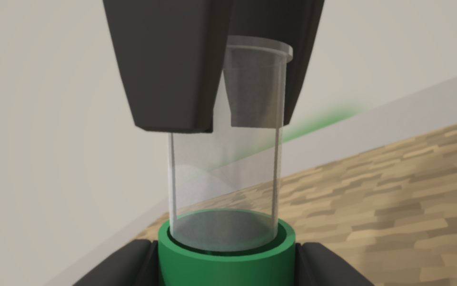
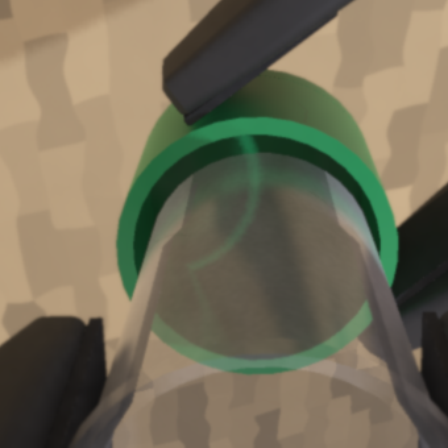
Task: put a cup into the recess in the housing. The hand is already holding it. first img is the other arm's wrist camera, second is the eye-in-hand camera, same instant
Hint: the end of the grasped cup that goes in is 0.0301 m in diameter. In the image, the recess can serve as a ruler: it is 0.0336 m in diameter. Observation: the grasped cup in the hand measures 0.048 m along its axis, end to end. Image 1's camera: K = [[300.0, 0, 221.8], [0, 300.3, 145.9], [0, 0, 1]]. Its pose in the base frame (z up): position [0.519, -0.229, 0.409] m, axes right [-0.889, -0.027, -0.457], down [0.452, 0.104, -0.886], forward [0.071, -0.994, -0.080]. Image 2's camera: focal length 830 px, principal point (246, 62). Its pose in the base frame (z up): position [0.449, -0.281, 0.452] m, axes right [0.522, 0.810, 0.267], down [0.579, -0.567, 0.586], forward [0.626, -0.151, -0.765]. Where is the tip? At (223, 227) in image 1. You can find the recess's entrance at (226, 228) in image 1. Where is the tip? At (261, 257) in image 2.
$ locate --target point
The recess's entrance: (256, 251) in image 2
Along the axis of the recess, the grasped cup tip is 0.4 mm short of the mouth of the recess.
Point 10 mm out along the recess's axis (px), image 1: (227, 194)
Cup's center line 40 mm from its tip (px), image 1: (225, 84)
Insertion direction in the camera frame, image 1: [-0.01, 0.99, 0.10]
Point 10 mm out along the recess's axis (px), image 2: (257, 289)
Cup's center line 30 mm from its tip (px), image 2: (264, 399)
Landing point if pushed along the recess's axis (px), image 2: (261, 255)
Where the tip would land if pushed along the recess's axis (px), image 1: (223, 228)
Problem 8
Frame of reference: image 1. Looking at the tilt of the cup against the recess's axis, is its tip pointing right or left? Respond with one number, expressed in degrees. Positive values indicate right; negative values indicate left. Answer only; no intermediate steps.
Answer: 0
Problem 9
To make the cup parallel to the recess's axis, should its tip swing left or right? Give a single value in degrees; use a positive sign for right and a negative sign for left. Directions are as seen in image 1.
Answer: 0
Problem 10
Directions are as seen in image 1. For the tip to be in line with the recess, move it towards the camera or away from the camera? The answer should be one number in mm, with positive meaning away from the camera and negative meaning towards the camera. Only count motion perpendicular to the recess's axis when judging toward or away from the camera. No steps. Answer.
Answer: 0.1
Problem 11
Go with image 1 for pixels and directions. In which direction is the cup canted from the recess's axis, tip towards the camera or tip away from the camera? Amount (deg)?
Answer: 0 degrees
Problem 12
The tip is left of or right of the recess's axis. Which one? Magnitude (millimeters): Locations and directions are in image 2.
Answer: Right, 0.6 mm
